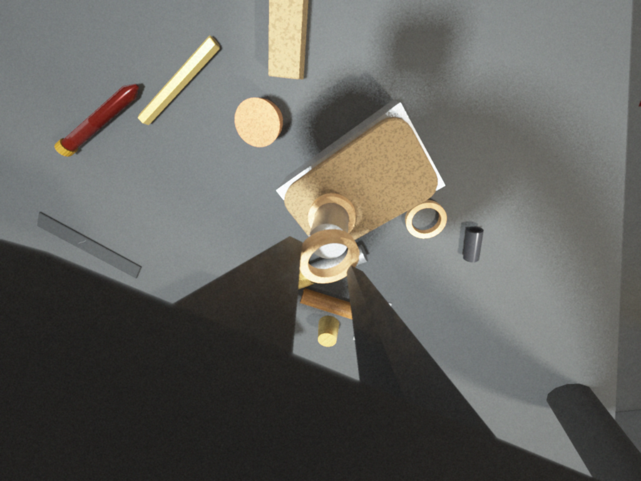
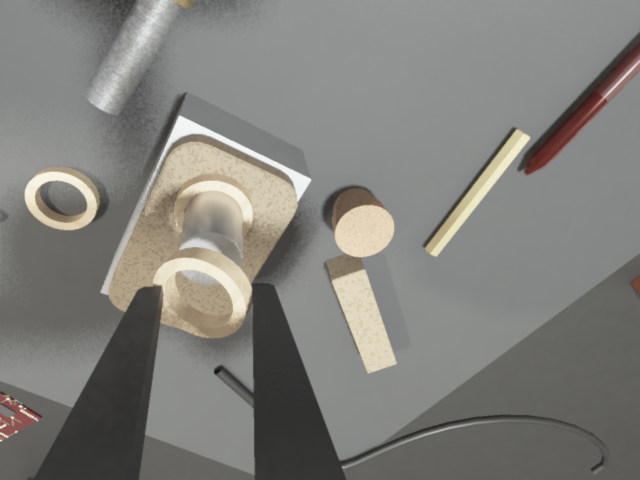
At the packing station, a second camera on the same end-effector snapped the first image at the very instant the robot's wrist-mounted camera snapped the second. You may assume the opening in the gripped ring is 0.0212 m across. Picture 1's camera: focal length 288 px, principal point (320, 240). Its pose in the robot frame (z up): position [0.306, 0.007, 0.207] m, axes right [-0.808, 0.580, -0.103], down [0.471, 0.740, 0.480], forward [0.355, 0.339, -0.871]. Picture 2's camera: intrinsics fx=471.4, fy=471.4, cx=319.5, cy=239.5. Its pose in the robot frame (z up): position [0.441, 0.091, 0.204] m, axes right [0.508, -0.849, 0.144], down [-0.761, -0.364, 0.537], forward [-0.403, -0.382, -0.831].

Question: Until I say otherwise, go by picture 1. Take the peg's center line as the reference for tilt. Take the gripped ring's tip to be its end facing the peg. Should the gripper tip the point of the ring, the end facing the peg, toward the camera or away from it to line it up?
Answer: Away from it
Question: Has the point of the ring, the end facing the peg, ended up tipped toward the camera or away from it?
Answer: Toward the camera
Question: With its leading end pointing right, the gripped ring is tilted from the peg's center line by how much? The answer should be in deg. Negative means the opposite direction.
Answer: -19.6
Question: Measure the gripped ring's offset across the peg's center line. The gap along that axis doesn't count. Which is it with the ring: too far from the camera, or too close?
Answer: Too close to the camera, 1.2 mm.
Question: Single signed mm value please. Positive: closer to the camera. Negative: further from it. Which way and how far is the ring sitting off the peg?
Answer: 1.2
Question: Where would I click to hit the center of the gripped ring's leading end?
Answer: (327, 252)
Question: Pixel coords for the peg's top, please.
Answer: (327, 241)
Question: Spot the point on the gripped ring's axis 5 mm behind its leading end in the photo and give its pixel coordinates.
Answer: (329, 259)
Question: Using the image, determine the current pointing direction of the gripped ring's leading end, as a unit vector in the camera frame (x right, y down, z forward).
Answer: [-0.22, -0.62, 0.75]
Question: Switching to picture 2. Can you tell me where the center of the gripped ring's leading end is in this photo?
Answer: (207, 287)
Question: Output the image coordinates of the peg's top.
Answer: (209, 259)
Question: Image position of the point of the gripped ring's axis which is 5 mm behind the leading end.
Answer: (200, 297)
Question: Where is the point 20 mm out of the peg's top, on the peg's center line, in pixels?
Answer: (206, 299)
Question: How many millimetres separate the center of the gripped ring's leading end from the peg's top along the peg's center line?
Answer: 12.7 mm
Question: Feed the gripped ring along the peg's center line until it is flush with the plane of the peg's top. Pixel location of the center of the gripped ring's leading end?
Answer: (209, 263)
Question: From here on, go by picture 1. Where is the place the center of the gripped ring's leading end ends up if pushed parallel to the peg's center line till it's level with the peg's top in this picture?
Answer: (329, 239)
